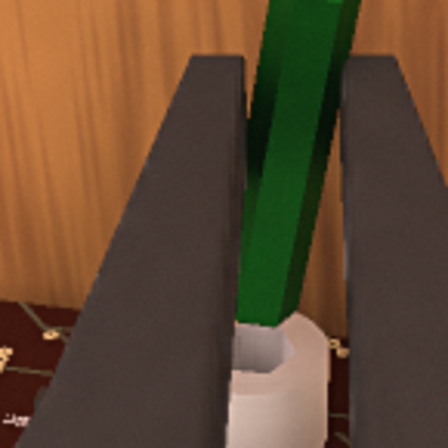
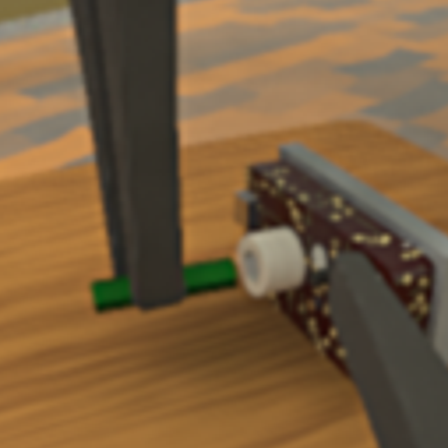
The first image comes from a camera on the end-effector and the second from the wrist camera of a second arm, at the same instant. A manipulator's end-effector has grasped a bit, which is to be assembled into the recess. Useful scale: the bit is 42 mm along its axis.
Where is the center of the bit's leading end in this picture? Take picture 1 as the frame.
(256, 308)

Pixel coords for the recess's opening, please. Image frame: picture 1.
(253, 348)

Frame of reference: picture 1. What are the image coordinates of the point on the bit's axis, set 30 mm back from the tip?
(299, 80)

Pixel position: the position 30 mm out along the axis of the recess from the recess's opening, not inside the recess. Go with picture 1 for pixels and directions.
(248, 127)

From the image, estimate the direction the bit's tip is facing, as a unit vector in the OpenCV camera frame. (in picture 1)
[-0.17, 0.90, 0.41]

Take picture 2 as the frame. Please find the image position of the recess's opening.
(251, 265)

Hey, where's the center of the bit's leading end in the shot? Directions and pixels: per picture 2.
(234, 271)

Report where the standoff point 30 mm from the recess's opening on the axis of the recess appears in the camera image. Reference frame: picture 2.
(155, 287)

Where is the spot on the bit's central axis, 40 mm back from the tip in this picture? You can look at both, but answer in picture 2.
(99, 296)

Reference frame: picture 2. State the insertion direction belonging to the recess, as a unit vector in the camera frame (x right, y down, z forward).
[0.93, -0.20, 0.31]

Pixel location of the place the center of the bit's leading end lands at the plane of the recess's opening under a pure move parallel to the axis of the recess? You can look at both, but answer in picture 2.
(251, 268)

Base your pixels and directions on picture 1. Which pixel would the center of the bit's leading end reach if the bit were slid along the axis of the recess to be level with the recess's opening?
(257, 344)

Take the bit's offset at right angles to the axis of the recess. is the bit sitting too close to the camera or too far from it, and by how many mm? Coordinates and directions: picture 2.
too far from the camera, 0.7 mm

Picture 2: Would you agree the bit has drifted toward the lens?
No

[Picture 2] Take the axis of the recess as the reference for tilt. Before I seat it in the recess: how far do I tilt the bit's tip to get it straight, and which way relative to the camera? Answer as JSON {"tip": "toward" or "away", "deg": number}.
{"tip": "away", "deg": 10}

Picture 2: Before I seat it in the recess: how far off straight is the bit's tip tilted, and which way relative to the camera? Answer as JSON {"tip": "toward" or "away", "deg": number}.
{"tip": "toward", "deg": 10}

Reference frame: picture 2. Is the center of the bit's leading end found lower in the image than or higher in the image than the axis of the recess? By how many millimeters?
Lower, 0.6 mm

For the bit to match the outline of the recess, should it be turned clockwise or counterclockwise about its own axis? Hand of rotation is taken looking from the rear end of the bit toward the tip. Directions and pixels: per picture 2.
Clockwise

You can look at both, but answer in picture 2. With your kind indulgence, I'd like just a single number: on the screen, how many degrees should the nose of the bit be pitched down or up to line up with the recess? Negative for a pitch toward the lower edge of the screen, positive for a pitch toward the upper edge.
+2°
